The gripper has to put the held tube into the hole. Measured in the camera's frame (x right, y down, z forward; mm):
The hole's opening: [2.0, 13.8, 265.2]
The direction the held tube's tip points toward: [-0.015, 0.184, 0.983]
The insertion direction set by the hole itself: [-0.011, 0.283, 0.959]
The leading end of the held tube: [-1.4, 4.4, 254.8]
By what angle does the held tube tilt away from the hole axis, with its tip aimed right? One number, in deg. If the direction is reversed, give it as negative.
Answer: 0
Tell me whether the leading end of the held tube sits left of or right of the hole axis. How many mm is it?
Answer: left, 3.5 mm
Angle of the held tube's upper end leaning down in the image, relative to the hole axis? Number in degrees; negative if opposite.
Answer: 6
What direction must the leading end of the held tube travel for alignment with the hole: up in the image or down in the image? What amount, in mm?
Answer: down, 6.0 mm
